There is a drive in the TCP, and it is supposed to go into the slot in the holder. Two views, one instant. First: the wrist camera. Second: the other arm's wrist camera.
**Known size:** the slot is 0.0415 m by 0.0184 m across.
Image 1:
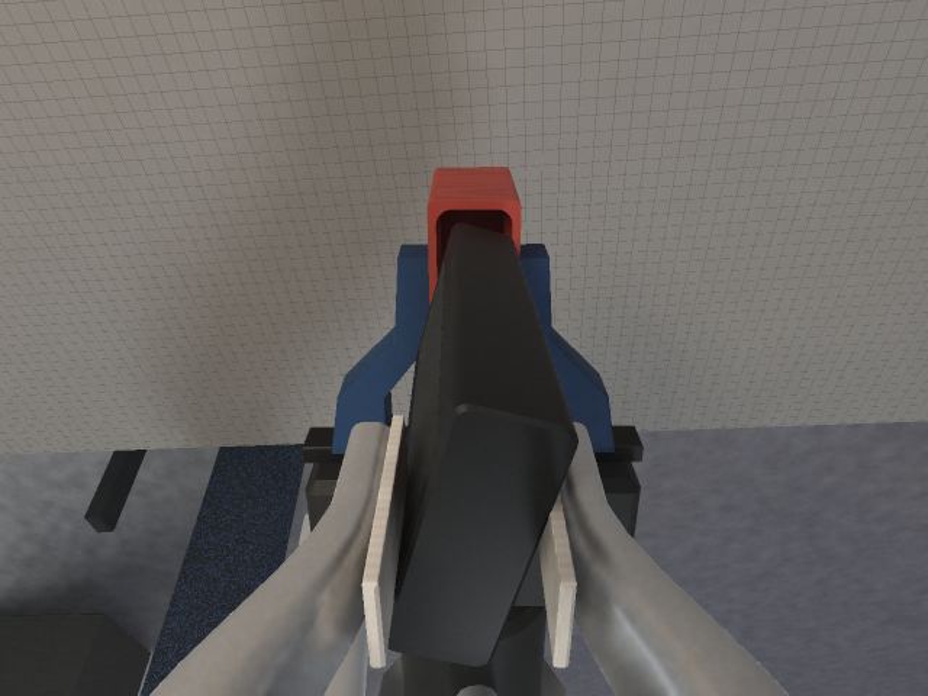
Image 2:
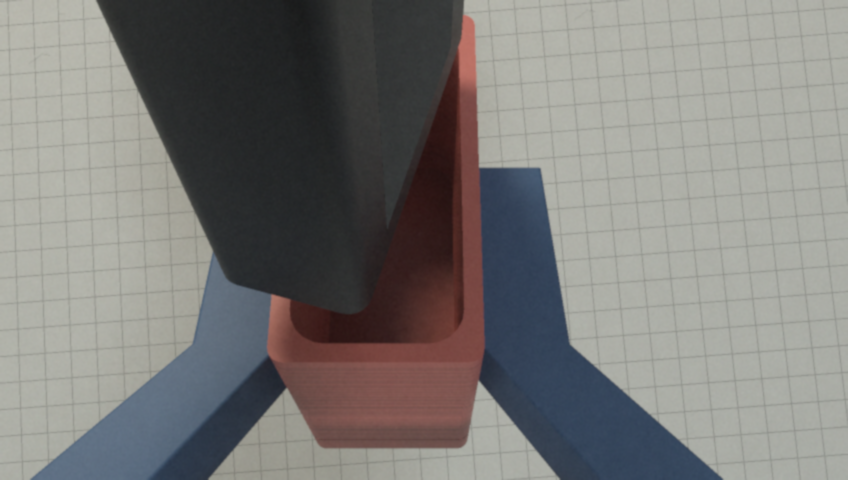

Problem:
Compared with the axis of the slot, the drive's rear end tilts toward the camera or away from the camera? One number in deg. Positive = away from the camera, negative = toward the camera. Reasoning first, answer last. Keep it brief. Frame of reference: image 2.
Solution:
If it were straight, the drive would be seen about 33° from end-on
It's seen about 35° from end-on
Its rear end leans 35 - 33 = 2° away from the camera, so its tip points toward the camera
So: 2
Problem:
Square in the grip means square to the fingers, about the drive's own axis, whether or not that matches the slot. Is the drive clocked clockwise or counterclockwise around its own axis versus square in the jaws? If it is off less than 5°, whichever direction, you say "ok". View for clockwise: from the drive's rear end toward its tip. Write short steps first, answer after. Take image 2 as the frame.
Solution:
Across its tip, its midline runs from (290, 128) to (415, 158)
Square in the fingers, that would run from (286, 143) to (417, 144)
So it's rolled about 16° clockwise
So: clockwise
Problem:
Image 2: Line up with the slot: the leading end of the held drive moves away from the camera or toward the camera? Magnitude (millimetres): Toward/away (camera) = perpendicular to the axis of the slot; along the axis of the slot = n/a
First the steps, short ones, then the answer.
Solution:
Image 2: tip at (352, 143), slot at (380, 170)
Image 1: tip at (463, 303), slot at (474, 291)
Let g be the gap along the axis, d the offset away from image 2's camera, and s the offset to the right in image 2
s ≈ -2.8 mm
In image 2 it looks 3.1 mm out along the axis: 0.51 g + 0.86 d + 0.02 s = 3.1
In image 1 it looks 2.9 mm out along the axis: 0.36 g - 0.93 d - 0.09 s = 2.9
Solving: g = 6.6 mm, d = -0.3 mm
So: 0.3 mm away
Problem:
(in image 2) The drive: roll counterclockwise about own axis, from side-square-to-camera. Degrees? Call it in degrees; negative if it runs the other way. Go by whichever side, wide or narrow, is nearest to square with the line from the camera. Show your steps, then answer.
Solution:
Across its tip, its midline runs from (290, 128) to (415, 158)
Square to the camera, that would run from (286, 150) to (417, 136)
So it's rolled about 24° clockwise
So: -24
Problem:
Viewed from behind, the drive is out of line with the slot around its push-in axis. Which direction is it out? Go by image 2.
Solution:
Clockwise
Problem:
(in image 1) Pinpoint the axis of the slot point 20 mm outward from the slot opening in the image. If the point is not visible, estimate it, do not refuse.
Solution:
(475, 323)
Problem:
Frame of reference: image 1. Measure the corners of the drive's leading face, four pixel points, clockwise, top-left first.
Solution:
(455, 223), (513, 238), (470, 377), (416, 364)
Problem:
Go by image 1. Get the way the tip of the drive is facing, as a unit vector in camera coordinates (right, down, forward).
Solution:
[-0.02, -0.40, 0.92]
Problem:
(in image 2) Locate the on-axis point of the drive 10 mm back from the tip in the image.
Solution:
(344, 83)
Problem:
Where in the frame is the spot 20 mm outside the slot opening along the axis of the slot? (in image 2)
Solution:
(369, 59)
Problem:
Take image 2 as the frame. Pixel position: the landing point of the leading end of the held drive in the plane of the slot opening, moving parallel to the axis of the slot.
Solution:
(356, 175)
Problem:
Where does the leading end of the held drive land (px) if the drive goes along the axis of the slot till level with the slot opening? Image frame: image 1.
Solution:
(463, 293)
